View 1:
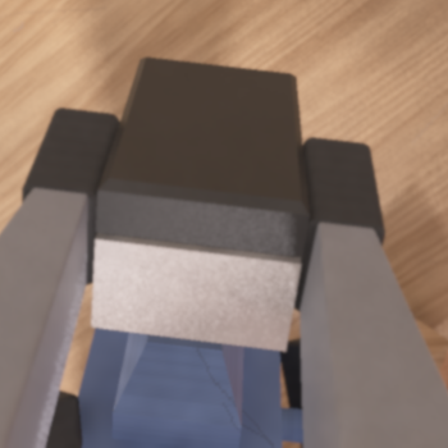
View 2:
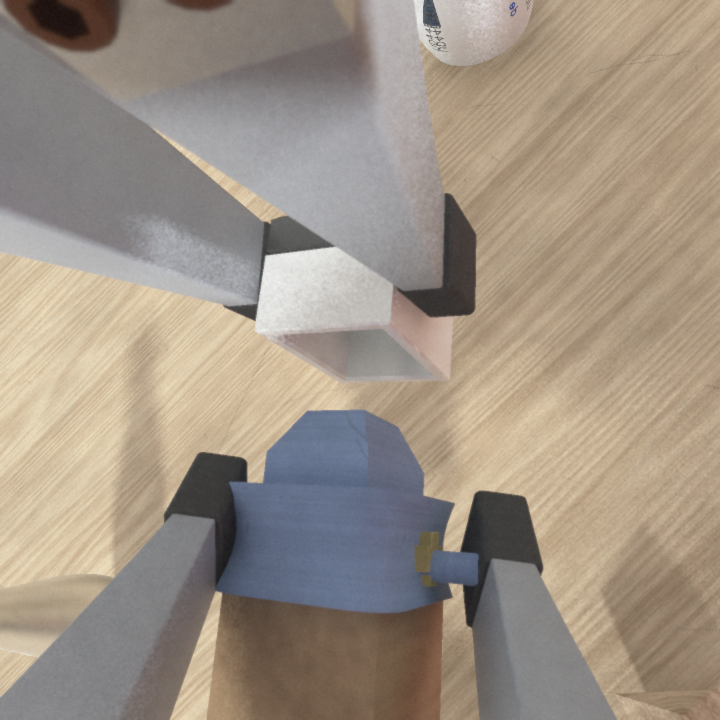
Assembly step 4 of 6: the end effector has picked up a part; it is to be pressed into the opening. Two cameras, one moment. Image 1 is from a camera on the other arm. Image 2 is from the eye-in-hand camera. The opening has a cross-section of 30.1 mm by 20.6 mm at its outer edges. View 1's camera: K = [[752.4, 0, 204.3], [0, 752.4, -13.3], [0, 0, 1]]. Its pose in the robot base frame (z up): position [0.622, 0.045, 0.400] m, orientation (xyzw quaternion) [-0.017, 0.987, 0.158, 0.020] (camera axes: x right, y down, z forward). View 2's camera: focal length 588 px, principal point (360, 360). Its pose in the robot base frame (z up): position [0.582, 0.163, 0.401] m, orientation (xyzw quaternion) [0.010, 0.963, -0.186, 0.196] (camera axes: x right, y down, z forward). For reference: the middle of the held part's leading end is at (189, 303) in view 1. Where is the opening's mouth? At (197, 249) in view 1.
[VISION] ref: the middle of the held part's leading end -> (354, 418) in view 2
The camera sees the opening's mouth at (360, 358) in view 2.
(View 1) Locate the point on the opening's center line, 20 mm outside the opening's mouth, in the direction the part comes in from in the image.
(187, 344)

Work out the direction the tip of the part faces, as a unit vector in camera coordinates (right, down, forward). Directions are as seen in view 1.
[0.07, -0.92, -0.39]

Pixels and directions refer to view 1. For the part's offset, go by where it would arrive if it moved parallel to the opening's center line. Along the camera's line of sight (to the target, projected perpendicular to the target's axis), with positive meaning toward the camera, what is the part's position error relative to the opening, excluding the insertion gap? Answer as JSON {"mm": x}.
{"mm": -0.9}

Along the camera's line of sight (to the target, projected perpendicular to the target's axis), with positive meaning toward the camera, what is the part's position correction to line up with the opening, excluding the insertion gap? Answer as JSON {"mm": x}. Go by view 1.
{"mm": 0.9}

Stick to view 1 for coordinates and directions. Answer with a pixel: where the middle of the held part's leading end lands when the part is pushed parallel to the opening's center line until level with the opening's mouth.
(195, 245)

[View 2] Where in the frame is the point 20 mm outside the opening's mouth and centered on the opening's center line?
(350, 460)

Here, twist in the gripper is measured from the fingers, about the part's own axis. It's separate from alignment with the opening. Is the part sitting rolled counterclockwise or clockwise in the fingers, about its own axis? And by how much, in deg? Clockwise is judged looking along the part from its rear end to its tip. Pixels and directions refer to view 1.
25 deg counterclockwise

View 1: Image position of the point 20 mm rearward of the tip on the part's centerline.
(181, 390)

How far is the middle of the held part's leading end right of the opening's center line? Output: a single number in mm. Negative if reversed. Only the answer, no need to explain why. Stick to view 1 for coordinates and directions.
-0.4

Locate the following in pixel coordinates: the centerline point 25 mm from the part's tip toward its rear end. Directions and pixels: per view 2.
(344, 554)

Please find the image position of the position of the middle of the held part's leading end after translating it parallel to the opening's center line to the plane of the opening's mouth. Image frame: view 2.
(360, 360)

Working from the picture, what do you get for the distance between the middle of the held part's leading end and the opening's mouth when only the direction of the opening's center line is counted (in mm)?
11.9

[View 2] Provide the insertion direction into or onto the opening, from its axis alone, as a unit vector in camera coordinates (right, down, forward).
[0.09, -0.96, 0.28]

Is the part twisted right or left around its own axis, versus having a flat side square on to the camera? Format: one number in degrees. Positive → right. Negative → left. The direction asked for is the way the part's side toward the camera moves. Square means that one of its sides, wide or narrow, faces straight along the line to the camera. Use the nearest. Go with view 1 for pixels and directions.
-1

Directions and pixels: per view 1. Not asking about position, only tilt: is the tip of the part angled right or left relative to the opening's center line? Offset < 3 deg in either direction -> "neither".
neither

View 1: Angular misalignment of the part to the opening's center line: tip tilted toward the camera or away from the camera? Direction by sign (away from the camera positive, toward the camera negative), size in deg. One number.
-1

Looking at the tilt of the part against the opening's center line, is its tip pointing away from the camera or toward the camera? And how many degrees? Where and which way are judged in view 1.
1 deg toward

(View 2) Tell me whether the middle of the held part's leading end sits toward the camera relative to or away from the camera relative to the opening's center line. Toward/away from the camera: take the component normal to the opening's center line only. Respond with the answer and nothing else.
away
